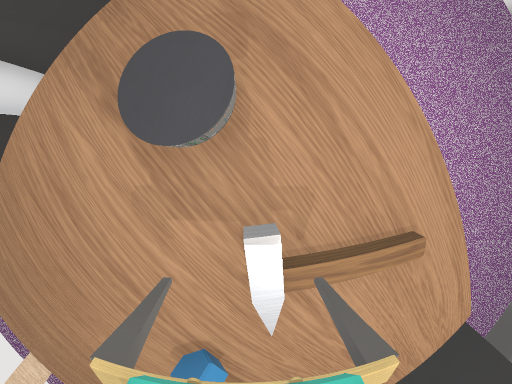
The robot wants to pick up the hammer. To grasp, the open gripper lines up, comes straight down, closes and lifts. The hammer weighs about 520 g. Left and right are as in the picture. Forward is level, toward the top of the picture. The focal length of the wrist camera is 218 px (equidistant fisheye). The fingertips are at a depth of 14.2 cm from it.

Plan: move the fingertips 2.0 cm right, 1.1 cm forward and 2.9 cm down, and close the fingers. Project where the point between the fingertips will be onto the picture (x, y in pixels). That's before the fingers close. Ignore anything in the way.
(267, 251)

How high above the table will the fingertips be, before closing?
1.6 cm

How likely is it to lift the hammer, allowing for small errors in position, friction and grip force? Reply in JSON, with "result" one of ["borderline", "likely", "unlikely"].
{"result": "likely"}
